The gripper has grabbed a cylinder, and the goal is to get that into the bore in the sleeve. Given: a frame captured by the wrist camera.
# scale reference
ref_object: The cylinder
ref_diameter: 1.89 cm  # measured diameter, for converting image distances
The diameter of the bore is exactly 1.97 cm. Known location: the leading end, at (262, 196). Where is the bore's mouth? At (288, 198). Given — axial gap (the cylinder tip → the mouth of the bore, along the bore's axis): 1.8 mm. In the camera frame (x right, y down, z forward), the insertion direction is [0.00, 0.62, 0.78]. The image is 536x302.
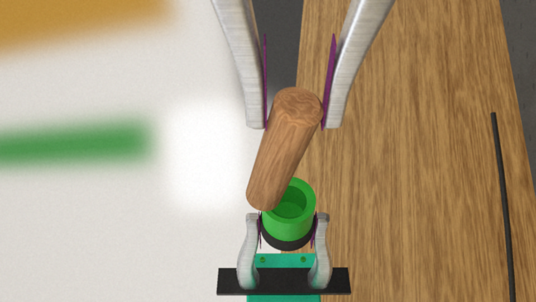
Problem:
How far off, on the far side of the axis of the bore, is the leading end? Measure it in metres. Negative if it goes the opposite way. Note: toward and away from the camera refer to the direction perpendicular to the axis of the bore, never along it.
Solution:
0.0004
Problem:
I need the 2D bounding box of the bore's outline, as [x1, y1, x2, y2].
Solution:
[270, 183, 307, 215]
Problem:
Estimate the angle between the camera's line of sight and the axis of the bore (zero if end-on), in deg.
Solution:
31.1°
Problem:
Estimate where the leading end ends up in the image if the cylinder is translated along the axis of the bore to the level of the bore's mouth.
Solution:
(262, 198)
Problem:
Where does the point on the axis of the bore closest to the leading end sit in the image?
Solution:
(288, 197)
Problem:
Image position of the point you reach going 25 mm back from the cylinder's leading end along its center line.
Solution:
(271, 173)
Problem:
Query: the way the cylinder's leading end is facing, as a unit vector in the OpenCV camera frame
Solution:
[-0.19, 0.53, 0.83]
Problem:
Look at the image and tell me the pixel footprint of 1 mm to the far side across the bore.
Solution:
1.6
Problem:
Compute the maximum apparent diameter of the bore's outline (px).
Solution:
37 px
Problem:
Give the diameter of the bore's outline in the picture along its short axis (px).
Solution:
32 px
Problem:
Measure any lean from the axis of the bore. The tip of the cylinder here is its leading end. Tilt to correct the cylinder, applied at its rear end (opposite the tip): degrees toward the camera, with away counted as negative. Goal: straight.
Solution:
-5.3°
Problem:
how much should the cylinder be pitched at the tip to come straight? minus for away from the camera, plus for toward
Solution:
+5.3°
